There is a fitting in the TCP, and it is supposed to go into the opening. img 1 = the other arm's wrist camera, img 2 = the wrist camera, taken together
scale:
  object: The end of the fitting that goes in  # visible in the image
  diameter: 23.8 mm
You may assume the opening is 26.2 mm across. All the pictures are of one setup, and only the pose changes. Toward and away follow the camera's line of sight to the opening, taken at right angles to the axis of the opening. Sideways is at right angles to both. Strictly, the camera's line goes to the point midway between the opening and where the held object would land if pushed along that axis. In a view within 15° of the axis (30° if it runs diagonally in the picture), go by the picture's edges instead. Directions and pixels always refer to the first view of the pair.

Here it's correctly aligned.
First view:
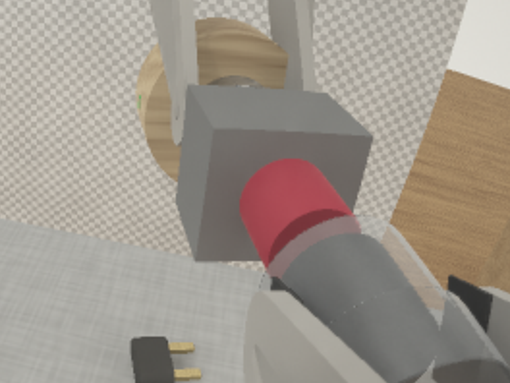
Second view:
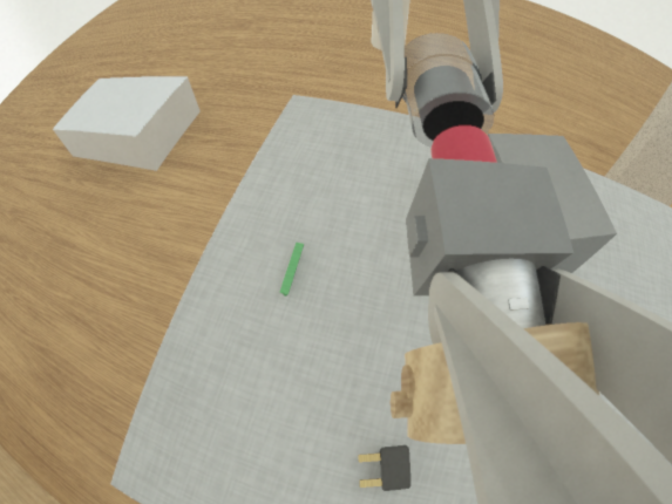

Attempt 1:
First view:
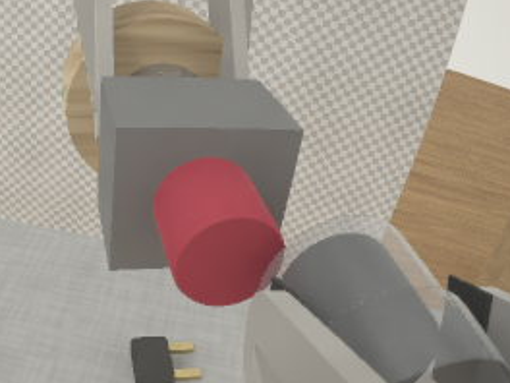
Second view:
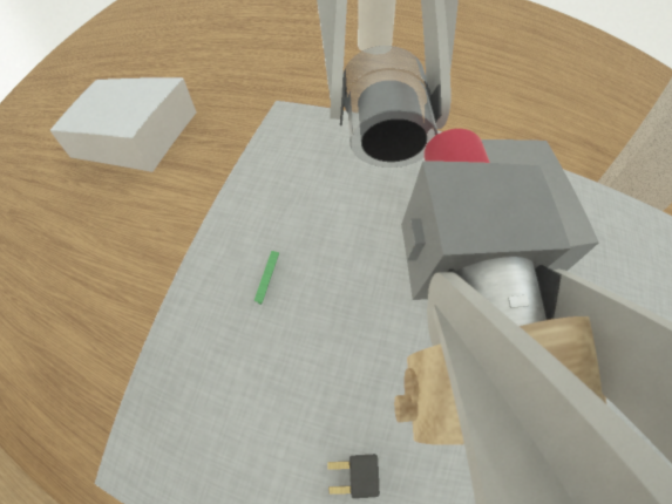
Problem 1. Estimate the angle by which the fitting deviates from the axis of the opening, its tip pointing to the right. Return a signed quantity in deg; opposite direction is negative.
0.7
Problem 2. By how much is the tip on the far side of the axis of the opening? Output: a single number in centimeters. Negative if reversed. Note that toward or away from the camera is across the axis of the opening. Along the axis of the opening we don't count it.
-1.45
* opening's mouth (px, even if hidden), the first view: (335, 285)
